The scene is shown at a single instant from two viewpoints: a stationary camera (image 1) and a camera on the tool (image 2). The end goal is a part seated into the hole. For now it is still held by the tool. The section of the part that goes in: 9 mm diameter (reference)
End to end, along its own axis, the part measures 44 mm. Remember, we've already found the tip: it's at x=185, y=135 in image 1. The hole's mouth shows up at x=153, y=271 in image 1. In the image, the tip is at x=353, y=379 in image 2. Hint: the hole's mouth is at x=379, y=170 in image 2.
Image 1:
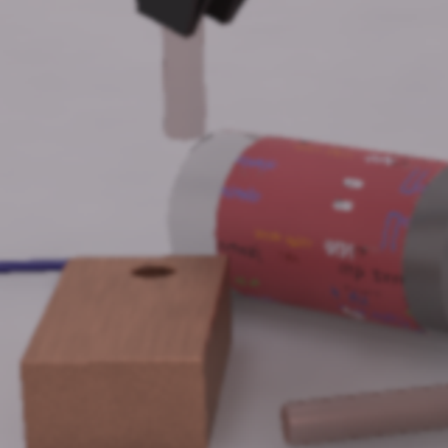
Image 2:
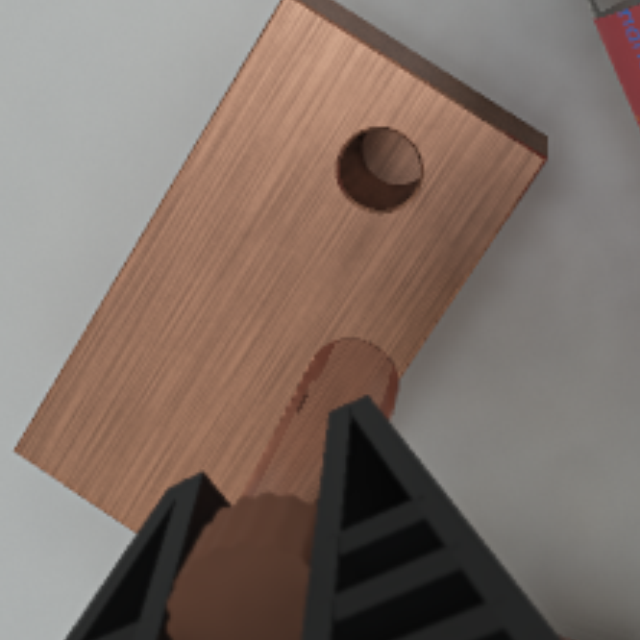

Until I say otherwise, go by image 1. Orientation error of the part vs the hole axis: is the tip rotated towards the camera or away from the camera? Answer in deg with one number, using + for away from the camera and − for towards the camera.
+1

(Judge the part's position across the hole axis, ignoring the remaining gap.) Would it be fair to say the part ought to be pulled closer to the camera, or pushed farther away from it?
pushed

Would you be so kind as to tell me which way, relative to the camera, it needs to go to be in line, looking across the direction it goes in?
Away from the camera

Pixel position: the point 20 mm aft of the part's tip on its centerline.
x=183, y=43

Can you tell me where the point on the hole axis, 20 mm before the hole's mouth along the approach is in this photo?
x=149, y=184

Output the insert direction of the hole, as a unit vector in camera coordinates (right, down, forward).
[0.05, 0.96, 0.29]

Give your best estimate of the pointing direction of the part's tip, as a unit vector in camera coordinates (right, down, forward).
[0.02, 0.95, 0.31]

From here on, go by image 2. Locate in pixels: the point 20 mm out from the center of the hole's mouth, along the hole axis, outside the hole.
x=354, y=199

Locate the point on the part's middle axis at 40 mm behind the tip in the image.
x=268, y=592

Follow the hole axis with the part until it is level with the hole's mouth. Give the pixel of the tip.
x=395, y=292

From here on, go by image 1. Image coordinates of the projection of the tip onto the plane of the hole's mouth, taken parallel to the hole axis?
x=192, y=286

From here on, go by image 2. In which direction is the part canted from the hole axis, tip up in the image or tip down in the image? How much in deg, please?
Up, 1°
